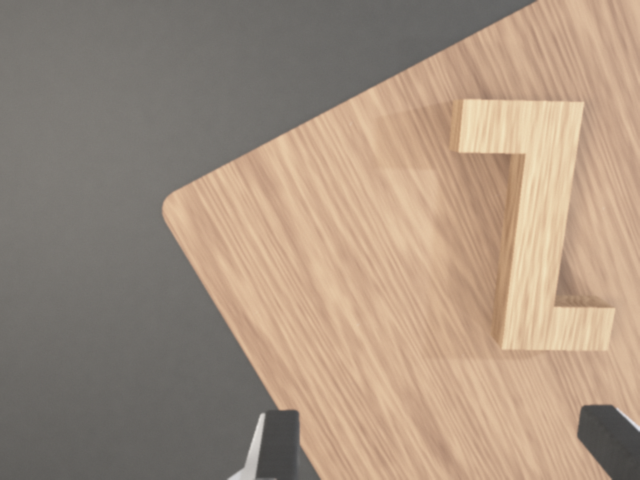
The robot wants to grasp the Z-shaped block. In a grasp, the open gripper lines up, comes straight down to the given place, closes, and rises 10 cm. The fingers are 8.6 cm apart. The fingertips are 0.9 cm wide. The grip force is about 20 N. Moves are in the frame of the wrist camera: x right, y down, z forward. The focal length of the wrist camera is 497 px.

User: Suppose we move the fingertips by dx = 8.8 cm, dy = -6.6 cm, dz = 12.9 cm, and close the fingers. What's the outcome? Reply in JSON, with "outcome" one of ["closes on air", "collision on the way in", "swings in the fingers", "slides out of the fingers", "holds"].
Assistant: {"outcome": "holds"}
